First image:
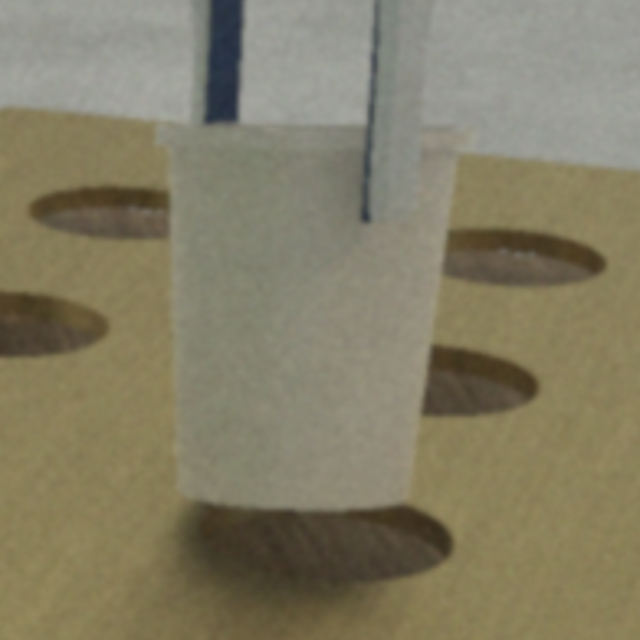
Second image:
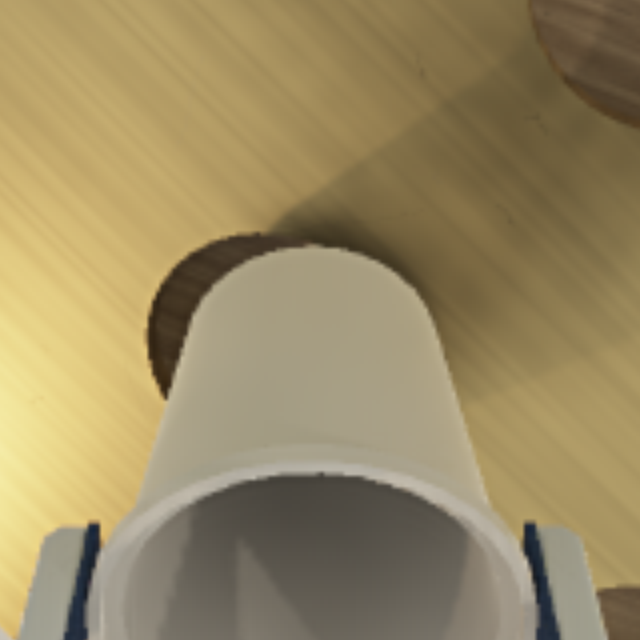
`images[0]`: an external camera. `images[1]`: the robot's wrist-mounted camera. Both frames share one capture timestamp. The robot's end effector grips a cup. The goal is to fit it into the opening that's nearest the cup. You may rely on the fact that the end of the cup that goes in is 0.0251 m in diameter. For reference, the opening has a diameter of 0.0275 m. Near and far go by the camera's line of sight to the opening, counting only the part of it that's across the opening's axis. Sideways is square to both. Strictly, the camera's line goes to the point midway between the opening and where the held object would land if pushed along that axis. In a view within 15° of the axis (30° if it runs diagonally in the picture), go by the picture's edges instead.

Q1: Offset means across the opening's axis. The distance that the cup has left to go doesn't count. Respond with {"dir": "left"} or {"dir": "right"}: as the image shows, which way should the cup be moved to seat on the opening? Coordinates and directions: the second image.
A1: {"dir": "left"}

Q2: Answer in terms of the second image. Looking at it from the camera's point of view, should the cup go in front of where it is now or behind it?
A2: behind

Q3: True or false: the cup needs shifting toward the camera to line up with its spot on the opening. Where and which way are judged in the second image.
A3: False

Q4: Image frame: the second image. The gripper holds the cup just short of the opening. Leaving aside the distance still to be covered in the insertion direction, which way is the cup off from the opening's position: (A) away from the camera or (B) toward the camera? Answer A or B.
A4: B

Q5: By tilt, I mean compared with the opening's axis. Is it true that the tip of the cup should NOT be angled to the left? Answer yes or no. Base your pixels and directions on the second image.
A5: yes
